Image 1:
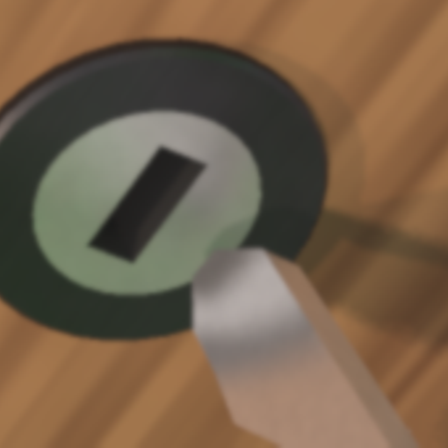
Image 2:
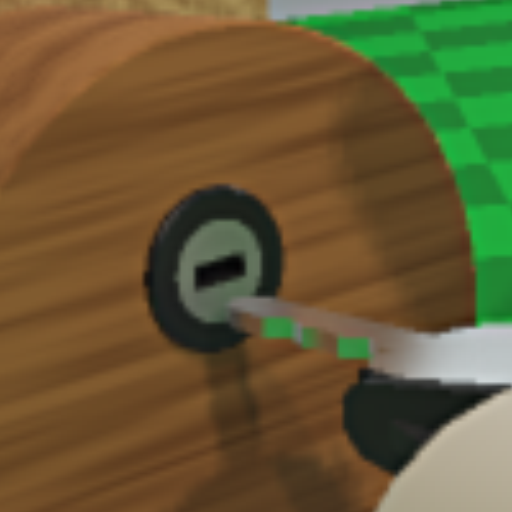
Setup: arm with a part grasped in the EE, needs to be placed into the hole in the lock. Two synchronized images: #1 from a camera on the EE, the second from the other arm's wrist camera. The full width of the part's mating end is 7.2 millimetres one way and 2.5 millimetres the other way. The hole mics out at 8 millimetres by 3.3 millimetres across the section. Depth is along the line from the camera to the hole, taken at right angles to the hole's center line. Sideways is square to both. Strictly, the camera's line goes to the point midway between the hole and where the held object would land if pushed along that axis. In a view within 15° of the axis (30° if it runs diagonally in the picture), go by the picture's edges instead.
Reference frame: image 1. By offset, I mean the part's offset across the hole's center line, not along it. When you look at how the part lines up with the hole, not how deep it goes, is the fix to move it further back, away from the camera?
No
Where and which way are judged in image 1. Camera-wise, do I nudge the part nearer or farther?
nearer
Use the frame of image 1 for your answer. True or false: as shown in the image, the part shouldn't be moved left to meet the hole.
False
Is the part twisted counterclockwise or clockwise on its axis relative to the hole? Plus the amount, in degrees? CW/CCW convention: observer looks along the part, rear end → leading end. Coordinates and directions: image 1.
clockwise, 3°
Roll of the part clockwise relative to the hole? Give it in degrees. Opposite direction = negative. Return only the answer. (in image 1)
3
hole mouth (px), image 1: [146, 205]
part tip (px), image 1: [221, 271]
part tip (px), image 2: [233, 309]
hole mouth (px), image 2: [219, 271]
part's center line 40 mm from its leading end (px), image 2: [465, 366]
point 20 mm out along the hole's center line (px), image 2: [321, 296]
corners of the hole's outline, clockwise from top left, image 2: [193, 266], [243, 250], [245, 275], [195, 291]
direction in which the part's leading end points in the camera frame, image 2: [-0.58, -0.24, 0.78]
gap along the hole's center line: 0.30 cm
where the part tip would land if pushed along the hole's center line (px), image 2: [219, 305]
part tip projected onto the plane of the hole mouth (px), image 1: [203, 237]
